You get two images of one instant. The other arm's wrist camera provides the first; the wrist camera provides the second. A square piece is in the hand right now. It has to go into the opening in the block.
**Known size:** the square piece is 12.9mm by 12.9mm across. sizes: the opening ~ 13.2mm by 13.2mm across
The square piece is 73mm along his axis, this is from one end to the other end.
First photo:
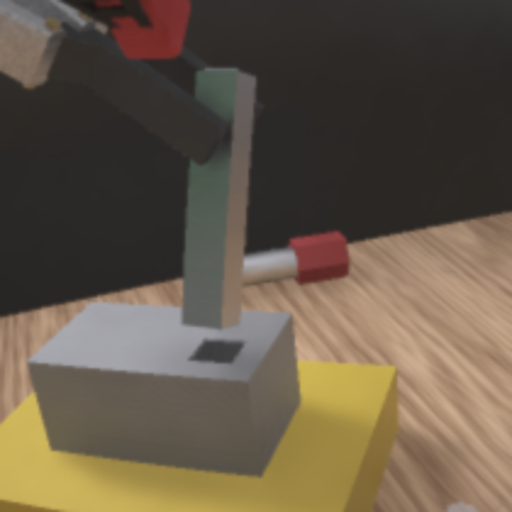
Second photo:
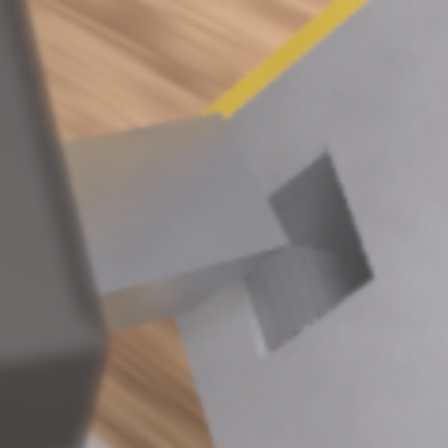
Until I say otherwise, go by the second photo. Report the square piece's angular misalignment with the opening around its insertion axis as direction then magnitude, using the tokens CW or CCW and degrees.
CW 4

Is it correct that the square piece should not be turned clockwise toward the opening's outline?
Yes

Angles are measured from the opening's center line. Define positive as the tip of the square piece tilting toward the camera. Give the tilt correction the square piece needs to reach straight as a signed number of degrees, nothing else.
11

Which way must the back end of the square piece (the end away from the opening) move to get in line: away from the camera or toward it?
Away from the camera

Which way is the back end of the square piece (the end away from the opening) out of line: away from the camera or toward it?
Toward it

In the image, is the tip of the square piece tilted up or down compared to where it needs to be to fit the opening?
up

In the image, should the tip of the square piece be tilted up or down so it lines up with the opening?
down

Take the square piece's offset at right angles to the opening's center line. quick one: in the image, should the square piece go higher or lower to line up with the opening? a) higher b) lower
b

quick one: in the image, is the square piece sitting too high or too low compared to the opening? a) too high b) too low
a

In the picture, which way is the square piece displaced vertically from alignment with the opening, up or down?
Up

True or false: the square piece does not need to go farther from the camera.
True

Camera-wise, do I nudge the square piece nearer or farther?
nearer
